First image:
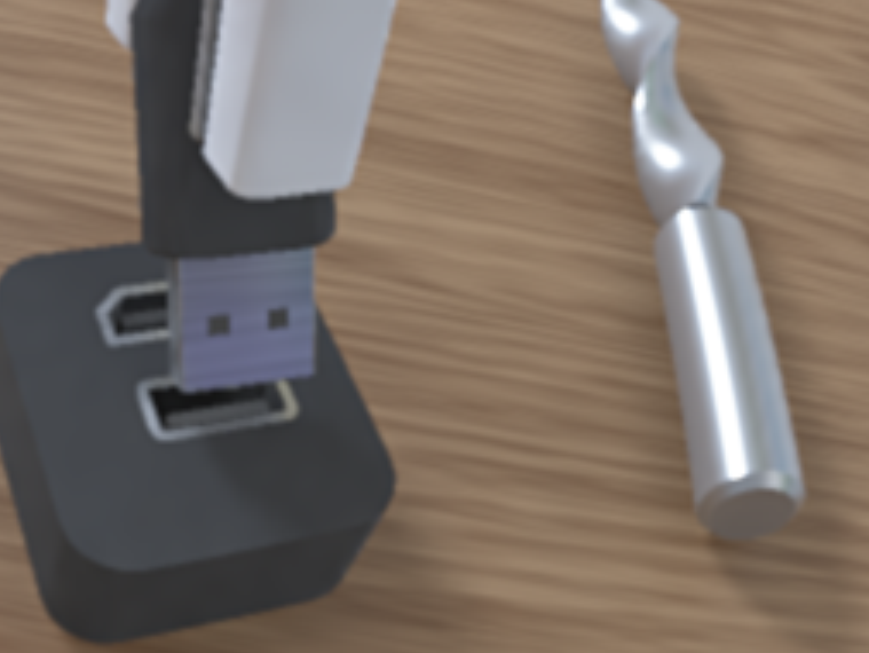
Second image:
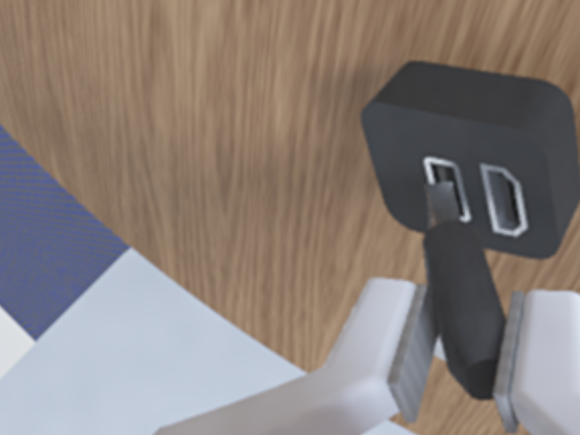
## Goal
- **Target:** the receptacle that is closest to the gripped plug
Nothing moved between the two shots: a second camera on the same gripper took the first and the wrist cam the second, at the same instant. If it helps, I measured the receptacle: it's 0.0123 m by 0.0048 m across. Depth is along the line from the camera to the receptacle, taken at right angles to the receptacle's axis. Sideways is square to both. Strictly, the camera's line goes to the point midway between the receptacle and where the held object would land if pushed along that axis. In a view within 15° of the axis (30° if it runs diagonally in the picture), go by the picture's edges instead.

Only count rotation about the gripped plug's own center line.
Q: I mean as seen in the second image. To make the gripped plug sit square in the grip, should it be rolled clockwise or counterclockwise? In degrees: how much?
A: 8° counterclockwise

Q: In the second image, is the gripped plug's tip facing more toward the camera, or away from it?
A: away

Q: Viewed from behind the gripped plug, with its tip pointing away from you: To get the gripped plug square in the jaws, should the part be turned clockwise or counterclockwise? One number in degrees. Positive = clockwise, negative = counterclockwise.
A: -8
